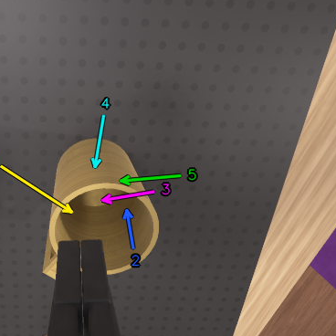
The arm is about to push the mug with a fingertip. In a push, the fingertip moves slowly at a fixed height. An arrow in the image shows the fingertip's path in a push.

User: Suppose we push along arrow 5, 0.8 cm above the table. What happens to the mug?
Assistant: It slides along with almost no turn.

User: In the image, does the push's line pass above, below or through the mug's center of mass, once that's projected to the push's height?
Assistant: Through it

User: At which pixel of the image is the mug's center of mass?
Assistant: (92, 199)

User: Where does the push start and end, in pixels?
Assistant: From (179, 175) to (121, 180)
